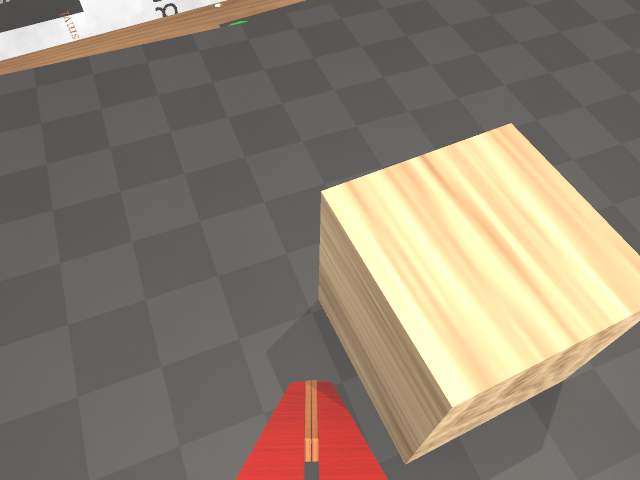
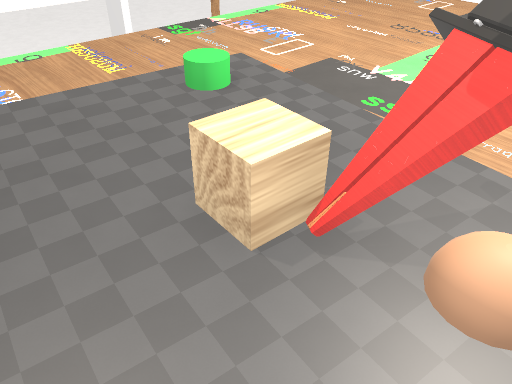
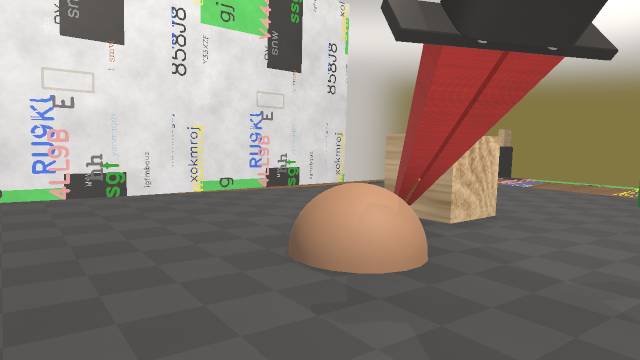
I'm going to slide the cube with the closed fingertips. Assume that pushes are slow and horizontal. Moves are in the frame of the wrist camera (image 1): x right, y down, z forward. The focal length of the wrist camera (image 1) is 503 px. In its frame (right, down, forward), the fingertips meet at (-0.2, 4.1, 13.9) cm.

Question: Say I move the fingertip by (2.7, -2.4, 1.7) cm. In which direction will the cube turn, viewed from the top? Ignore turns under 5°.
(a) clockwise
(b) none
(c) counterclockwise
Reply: a

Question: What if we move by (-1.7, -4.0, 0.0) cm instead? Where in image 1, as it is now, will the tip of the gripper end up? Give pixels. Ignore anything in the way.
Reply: (250, 243)

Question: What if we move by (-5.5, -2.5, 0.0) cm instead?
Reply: (112, 297)
